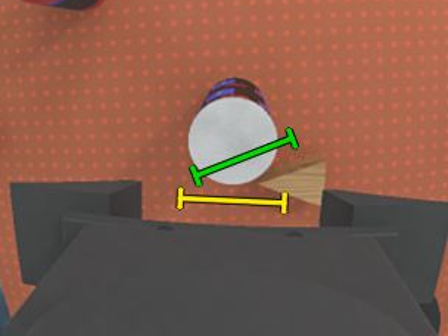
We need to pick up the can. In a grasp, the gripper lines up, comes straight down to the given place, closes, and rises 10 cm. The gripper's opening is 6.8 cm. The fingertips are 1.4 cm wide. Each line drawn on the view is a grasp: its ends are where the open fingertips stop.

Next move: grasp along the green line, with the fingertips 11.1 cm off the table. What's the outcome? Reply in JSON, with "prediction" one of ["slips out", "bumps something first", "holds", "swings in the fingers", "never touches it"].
{"prediction": "holds"}
